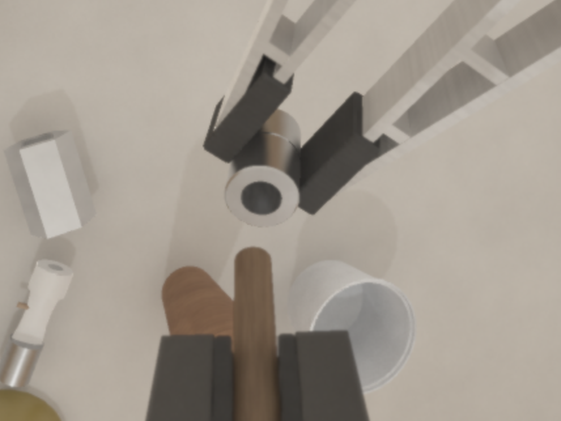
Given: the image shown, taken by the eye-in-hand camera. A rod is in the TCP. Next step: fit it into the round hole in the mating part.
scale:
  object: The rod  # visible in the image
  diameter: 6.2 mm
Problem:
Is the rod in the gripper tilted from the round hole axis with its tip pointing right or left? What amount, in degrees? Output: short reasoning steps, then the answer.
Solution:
Tip at [252, 261]
20 mm back along its center line: [255, 359]
If it were straight, that would be at [240, 359]
The difference has a component of 14.3 px right
At about 7.17 px/mm, that's 14.3 / 7.17 = 2.0 mm
Its back end leans asin(2.0 / 20) = 6° that way, so its tip points left
So: Left, 6 deg
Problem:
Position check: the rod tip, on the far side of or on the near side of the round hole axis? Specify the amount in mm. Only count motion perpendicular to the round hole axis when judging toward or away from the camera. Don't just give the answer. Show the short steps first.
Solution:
Tip at [252, 261], round hole at [261, 198]
Gap along the axis ≈ 19.7 mm
Pushed straight in, it lands at [261, 190]
Its miss has a component of 7.6 px to the near side
Scale that way ≈ 4.18 px/mm
Offset = 7.6 / 4.18 = 1.8 mm
So: Near side, 1.8 mm
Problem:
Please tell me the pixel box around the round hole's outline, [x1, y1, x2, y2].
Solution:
[240, 181, 282, 215]
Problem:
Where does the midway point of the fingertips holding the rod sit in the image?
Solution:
[255, 358]
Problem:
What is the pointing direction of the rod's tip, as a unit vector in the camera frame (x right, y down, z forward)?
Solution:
[-0.02, -0.46, 0.89]
